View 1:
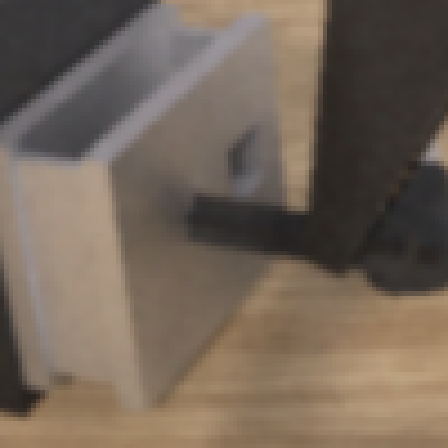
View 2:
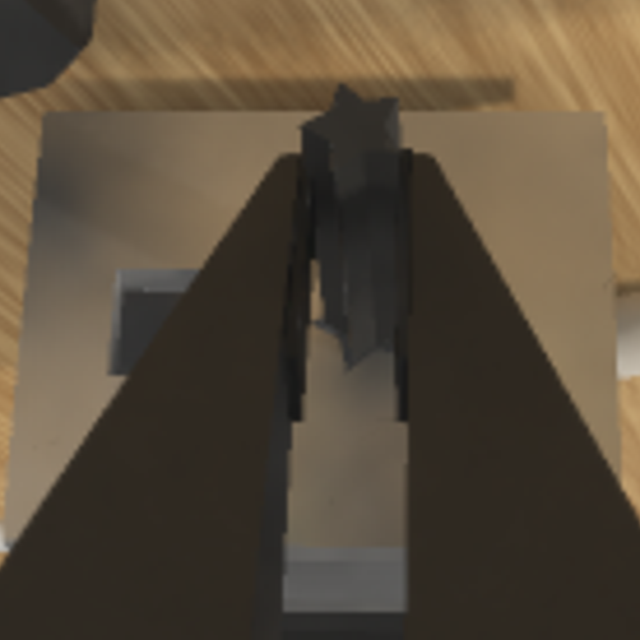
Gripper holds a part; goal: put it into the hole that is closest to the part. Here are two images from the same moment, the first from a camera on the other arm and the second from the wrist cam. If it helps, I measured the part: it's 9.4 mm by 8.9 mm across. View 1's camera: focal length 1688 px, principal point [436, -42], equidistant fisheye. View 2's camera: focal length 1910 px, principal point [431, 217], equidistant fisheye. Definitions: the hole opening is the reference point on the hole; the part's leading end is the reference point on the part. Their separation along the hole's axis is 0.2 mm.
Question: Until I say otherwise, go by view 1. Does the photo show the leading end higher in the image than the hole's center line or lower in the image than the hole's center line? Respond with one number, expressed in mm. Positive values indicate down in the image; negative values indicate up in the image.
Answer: 0
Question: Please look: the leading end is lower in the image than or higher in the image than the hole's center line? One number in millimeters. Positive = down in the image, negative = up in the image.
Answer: 0
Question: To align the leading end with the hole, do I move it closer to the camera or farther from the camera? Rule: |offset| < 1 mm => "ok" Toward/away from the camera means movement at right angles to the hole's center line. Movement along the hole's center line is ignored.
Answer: ok
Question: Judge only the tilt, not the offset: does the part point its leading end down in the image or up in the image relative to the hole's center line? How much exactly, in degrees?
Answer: 0 deg
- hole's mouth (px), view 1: [196, 217]
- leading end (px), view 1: [196, 218]
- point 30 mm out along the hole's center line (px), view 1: [341, 240]
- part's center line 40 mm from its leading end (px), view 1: [392, 249]
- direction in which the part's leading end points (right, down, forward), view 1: [-0.94, -0.08, 0.33]
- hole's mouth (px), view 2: [364, 323]
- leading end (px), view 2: [368, 322]
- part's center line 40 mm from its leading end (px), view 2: [355, 144]
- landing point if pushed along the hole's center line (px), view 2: [368, 323]
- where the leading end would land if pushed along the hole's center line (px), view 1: [195, 218]
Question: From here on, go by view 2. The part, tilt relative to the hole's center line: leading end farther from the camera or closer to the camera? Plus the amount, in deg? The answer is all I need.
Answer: 0 deg
